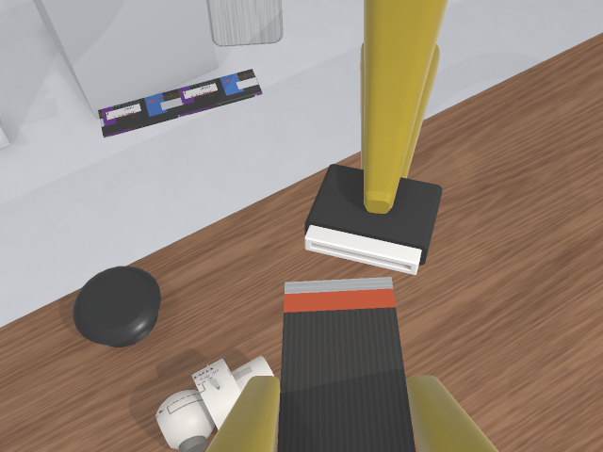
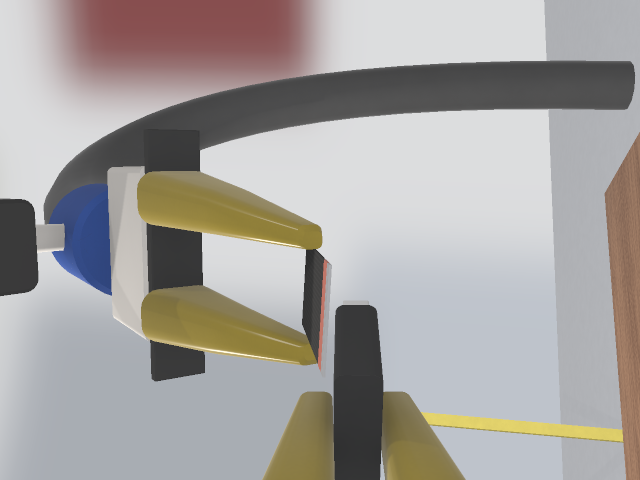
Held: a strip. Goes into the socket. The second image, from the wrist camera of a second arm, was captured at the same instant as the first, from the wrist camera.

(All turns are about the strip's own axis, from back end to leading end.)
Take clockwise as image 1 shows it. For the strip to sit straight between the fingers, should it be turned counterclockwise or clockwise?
Clockwise
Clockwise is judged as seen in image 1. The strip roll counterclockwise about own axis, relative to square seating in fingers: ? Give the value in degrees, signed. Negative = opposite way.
+4
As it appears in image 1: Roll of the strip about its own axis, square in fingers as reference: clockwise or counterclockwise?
Counterclockwise
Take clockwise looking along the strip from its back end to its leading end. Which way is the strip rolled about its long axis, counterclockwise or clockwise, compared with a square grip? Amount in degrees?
Counterclockwise, 4°
